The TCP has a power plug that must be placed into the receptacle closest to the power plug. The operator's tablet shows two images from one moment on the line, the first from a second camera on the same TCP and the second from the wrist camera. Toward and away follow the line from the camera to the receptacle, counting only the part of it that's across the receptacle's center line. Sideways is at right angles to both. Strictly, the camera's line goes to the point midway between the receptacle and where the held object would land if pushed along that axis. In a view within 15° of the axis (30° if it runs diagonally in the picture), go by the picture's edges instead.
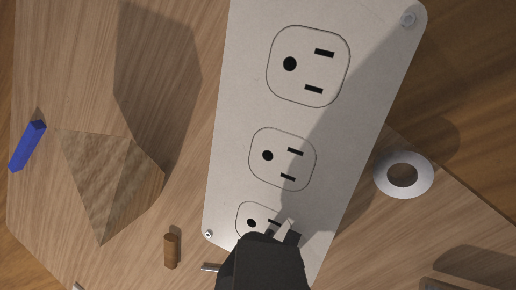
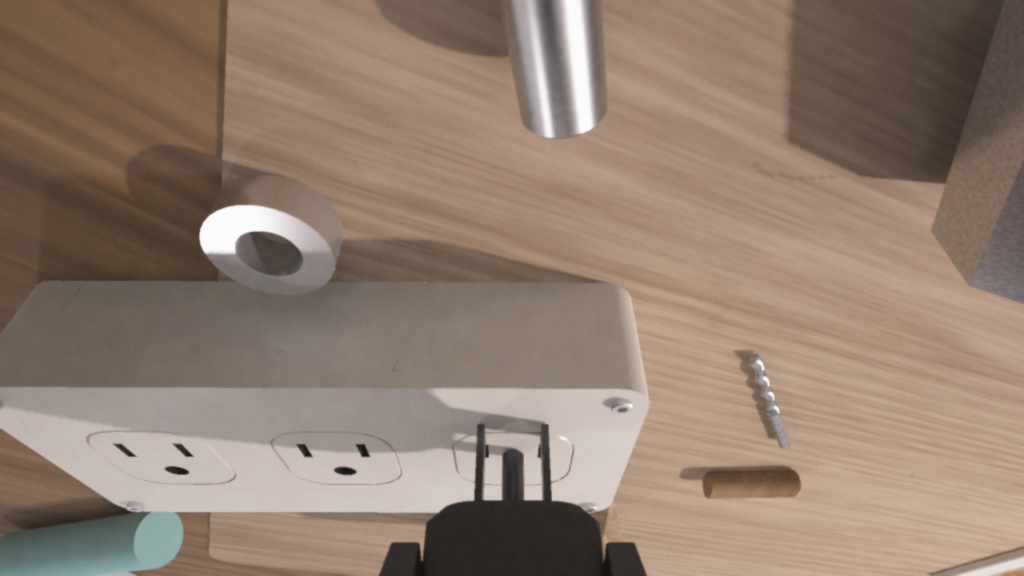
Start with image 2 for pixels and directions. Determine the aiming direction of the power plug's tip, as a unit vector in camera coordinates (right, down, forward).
[0.00, -0.76, 0.65]

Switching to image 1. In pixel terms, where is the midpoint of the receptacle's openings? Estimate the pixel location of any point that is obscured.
(262, 228)

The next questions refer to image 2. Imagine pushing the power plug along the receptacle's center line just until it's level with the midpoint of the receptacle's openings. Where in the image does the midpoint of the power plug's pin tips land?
(512, 440)

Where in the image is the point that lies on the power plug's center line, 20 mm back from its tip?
(512, 541)

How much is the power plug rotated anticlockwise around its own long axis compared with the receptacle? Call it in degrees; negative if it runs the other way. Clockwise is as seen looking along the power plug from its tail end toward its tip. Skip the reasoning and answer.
0.3

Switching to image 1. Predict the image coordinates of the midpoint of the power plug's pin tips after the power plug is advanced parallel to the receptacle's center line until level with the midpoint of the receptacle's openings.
(281, 237)

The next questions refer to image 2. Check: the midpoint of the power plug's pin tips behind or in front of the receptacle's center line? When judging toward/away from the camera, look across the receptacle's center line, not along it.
in front

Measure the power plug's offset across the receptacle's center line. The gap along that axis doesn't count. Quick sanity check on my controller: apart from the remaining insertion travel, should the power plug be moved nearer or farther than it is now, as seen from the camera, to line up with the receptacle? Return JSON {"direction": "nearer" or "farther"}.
{"direction": "farther"}

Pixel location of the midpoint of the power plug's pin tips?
(512, 441)

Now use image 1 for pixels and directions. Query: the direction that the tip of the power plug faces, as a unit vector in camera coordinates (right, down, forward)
[0.39, -0.34, 0.86]

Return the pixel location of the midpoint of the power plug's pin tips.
(281, 237)

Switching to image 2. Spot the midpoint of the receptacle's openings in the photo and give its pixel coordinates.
(513, 461)

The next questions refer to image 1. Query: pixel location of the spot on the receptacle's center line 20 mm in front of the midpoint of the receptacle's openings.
(244, 256)
